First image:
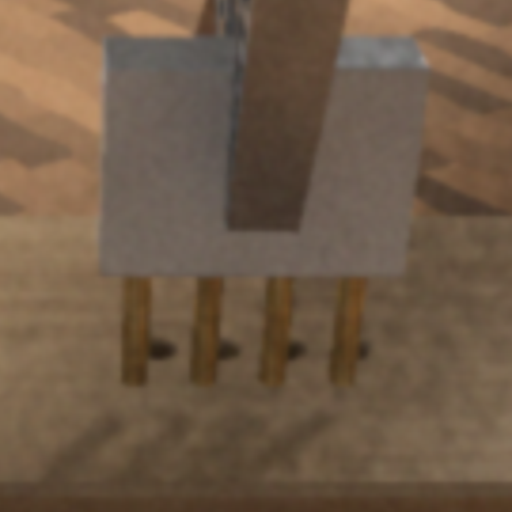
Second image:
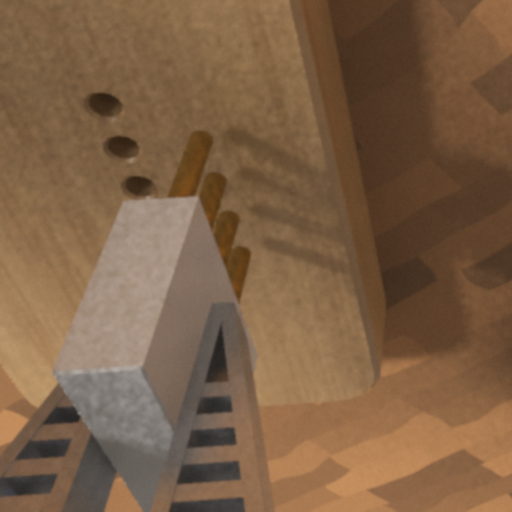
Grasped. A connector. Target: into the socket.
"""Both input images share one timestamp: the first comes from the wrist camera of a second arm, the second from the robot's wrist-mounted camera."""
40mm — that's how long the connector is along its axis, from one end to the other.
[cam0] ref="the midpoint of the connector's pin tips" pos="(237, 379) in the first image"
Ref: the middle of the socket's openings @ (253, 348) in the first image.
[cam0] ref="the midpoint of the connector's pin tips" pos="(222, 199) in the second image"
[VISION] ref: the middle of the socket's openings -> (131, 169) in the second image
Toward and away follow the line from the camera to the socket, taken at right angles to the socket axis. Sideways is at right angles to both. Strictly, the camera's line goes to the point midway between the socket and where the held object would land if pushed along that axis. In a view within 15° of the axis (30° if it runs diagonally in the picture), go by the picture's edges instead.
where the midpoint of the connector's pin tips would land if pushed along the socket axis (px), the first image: (235, 406)
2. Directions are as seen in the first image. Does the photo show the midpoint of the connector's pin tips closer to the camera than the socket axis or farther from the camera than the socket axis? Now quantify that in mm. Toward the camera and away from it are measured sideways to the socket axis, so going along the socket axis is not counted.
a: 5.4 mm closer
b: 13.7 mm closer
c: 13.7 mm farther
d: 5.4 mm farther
b
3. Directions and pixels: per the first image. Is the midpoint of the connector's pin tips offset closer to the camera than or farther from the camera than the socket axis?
closer
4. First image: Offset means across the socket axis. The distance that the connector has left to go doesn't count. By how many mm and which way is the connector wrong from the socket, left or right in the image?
1.6 mm left
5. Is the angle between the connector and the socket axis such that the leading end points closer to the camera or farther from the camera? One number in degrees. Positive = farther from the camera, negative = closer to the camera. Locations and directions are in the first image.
0.0
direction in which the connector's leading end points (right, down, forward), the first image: [0.01, 0.85, 0.52]
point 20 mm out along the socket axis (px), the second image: (85, 275)
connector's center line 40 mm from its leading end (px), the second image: (146, 454)
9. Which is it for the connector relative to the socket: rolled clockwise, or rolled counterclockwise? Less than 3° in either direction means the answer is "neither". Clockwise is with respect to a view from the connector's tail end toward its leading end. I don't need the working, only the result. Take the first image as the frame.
neither
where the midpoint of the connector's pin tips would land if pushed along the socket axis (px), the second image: (227, 181)
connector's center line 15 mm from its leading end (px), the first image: (246, 264)
